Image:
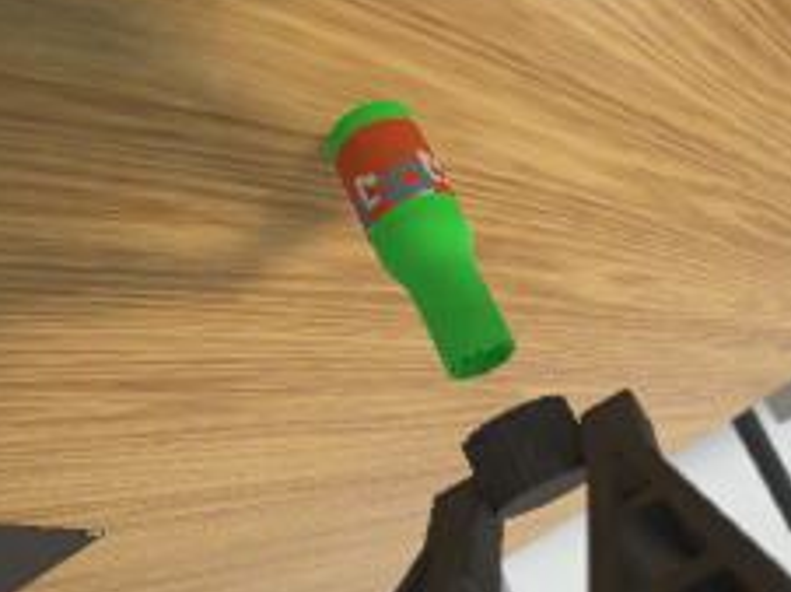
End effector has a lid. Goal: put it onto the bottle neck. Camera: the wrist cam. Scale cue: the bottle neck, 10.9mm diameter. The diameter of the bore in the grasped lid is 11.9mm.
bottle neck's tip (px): (483, 362)
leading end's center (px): (514, 424)
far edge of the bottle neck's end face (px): (489, 372)
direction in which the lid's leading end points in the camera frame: [-0.42, -0.86, 0.30]
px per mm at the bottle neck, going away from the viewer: 2.3
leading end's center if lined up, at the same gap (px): (514, 424)
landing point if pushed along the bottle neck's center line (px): (483, 362)
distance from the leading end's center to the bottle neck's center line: 0.1 mm
